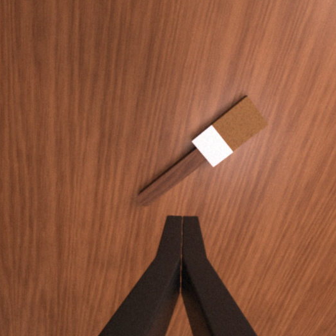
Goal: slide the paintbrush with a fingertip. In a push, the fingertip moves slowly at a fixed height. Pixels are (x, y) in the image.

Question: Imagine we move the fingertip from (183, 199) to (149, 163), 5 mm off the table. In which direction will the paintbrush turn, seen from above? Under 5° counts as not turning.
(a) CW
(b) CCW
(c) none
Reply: a
